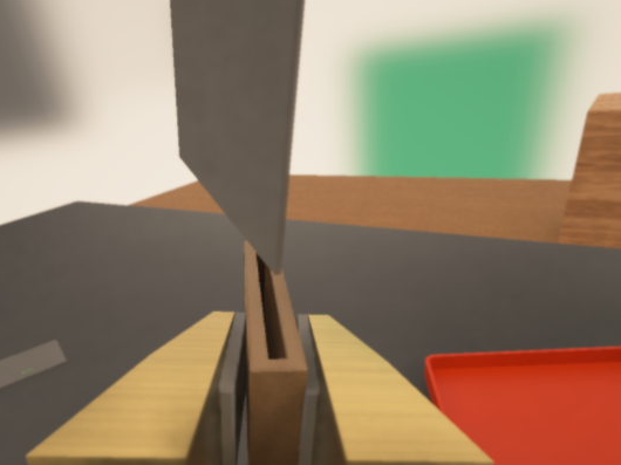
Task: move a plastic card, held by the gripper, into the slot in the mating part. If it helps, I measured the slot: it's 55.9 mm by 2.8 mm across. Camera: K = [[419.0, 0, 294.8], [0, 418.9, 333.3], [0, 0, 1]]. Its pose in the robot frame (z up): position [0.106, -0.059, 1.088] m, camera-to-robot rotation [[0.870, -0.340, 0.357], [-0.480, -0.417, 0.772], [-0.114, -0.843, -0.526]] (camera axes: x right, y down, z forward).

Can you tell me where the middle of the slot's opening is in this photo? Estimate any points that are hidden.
(266, 284)
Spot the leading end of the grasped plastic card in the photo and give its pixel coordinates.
(216, 200)
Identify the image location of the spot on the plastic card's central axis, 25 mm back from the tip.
(214, 15)
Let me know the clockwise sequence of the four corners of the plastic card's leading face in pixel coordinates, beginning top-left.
(180, 159), (184, 159), (276, 269), (269, 270)
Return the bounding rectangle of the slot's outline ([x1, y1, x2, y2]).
[254, 243, 287, 358]
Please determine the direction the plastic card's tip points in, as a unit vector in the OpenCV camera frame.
[-0.10, 0.81, 0.58]
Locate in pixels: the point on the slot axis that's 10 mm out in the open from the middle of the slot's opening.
(267, 236)
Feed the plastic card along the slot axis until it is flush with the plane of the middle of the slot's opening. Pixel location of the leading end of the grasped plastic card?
(219, 296)
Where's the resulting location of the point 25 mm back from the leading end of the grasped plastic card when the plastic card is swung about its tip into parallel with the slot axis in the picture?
(210, 17)
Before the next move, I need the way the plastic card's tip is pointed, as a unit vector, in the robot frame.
[-0.15, 0.16, -0.97]
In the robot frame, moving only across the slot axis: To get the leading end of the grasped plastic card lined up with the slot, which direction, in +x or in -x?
+x
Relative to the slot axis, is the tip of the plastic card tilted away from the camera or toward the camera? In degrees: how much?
Away, 7°
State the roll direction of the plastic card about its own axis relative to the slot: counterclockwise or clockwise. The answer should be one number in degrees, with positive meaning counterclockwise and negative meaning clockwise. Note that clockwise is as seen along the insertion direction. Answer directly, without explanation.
18
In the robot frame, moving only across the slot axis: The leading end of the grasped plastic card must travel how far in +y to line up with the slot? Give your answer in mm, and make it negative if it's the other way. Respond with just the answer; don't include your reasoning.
2
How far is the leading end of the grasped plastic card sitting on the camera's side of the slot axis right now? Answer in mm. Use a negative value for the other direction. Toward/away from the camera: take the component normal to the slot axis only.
6
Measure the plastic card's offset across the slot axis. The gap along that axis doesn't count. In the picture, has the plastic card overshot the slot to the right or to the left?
It has overshot to the left.
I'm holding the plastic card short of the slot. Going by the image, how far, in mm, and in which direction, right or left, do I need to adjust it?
9 mm, right
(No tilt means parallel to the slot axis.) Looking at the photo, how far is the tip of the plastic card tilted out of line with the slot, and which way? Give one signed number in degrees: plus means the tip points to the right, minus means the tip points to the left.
-2°
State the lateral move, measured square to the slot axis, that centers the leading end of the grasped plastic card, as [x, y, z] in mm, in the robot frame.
[10.6, 2.0, -1.8]
